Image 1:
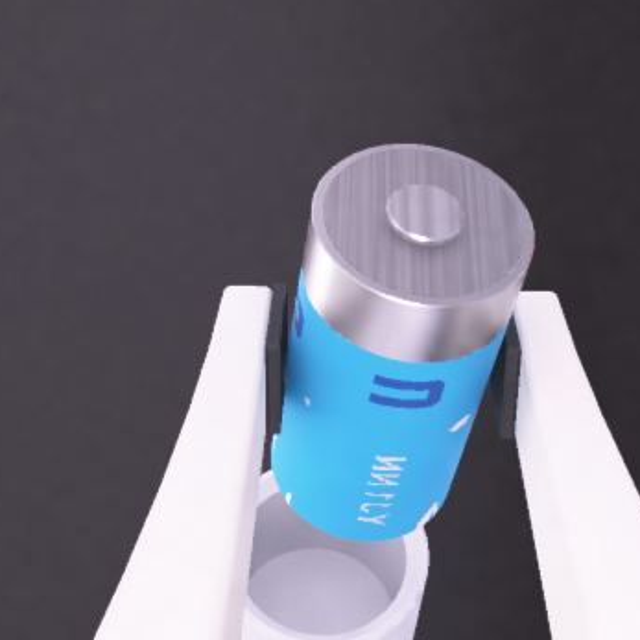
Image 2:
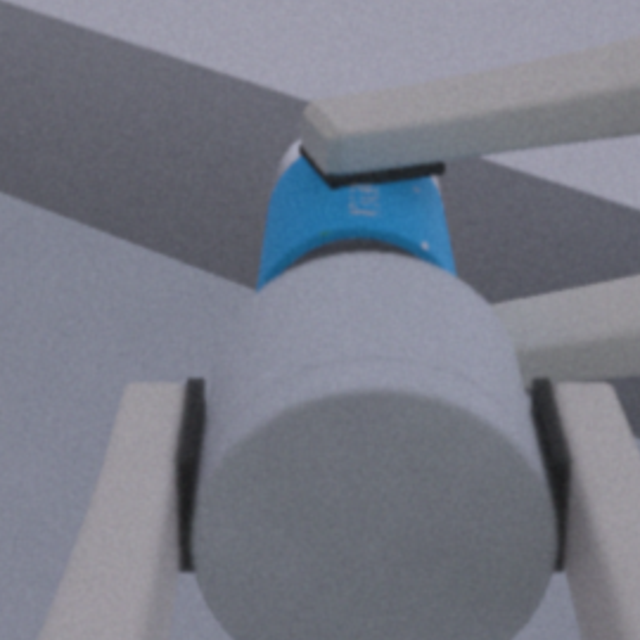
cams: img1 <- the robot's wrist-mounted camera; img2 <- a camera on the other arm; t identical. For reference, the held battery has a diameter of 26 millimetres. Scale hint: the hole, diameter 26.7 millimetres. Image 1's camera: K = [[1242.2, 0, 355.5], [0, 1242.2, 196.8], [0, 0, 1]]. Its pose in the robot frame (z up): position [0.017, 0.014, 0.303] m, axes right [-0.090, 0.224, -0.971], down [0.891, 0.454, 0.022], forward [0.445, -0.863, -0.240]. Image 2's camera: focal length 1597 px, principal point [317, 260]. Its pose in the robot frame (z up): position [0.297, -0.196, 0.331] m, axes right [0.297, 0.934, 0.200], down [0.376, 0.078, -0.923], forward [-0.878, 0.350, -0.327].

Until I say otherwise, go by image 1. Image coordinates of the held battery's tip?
[361, 460]

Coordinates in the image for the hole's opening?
[322, 548]

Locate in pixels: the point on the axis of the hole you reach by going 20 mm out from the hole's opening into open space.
[330, 475]

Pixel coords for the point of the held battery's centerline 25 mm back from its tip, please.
[389, 352]

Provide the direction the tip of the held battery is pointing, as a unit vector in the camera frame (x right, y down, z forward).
[-0.14, 0.70, 0.70]

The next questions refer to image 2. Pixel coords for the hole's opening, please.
[365, 391]

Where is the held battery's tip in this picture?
[358, 327]

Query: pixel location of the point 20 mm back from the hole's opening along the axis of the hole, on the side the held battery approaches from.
[360, 311]

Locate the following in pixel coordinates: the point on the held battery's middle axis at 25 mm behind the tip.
[356, 257]

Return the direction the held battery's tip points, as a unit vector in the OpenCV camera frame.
[-0.01, 0.35, -0.94]

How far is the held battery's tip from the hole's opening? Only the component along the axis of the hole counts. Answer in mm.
23.9 mm

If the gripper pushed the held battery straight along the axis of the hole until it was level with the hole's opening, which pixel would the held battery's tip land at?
[363, 424]

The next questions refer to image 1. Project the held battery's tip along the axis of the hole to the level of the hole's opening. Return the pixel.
[349, 548]

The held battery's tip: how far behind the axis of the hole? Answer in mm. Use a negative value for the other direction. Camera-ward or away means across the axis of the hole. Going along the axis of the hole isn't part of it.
0.5

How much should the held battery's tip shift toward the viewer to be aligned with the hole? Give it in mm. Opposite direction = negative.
0.5

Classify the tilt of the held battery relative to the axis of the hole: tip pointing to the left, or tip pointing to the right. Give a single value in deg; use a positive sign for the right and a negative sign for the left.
-4

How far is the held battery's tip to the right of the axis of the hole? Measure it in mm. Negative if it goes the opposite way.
4.1

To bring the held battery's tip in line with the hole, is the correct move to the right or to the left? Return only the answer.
left
